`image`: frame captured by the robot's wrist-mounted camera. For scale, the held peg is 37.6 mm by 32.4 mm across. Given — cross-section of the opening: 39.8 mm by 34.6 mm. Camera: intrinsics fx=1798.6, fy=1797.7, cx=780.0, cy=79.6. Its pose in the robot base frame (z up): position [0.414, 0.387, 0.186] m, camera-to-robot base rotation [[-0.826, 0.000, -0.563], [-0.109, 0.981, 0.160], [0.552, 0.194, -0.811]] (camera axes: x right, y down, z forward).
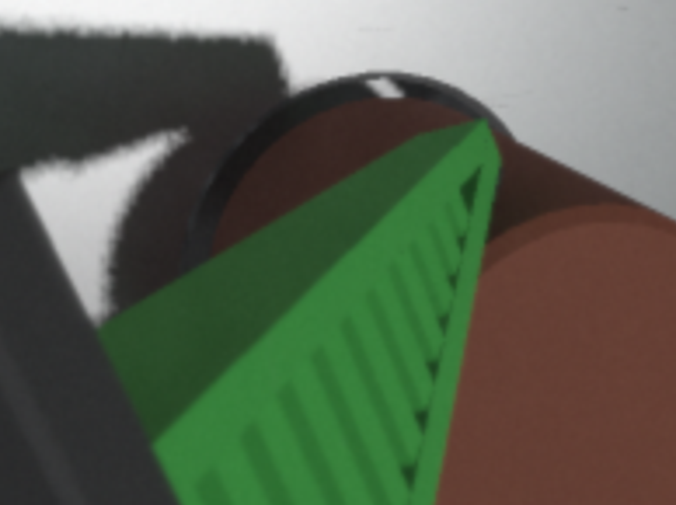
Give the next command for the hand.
It's lined up and straight, so guide it straight in.

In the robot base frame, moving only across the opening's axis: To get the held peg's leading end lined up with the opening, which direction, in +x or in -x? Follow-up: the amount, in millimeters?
0 mm

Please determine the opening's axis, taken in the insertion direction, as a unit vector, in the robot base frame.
[0.00, 0.00, -1.00]

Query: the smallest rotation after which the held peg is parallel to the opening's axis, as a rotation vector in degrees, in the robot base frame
[0, 0, 0]

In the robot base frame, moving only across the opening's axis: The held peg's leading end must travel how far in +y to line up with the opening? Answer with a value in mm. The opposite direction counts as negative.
0

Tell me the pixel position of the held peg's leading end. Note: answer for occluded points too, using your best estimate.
(375, 260)

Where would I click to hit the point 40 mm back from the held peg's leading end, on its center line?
(565, 400)

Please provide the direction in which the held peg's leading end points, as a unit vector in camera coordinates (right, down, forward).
[-0.55, -0.19, 0.81]

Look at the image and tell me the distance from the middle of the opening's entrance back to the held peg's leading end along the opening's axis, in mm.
1 mm

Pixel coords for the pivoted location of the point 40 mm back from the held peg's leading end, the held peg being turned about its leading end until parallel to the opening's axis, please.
(566, 403)

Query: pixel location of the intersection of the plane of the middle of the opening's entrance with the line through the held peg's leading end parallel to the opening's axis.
(370, 257)

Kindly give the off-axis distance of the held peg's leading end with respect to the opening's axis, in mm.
0 mm
